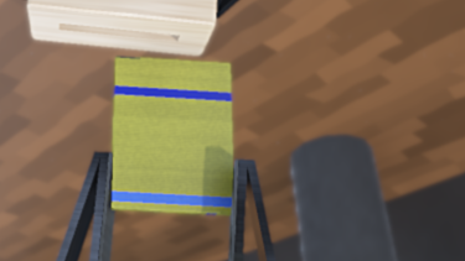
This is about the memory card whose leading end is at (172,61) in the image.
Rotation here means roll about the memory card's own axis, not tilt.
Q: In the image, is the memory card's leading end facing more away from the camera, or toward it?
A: away
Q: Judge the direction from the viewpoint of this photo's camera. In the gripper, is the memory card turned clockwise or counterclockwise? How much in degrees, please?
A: 14° clockwise
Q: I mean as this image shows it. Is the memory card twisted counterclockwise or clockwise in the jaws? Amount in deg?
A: 14° clockwise
